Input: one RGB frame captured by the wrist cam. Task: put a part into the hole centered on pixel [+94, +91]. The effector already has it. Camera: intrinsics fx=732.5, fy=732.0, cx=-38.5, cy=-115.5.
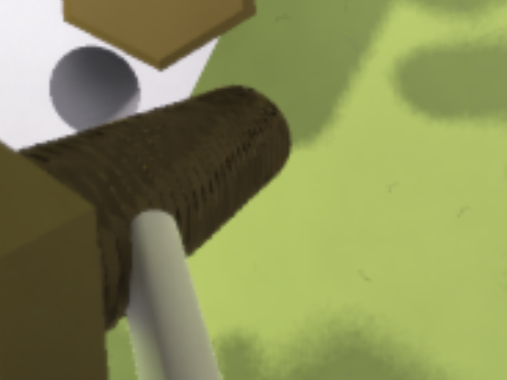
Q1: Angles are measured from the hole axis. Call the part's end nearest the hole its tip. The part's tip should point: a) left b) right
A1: a
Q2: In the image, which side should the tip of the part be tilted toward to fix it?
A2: Left
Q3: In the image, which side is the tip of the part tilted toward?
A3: Right
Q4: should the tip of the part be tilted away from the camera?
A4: no
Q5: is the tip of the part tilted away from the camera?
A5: yes
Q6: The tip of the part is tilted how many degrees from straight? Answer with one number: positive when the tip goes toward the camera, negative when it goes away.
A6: -6°
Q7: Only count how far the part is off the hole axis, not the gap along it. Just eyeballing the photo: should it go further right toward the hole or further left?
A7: It should go further left.
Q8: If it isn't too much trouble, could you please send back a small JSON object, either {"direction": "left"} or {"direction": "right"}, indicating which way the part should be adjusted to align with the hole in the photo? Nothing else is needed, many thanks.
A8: {"direction": "left"}
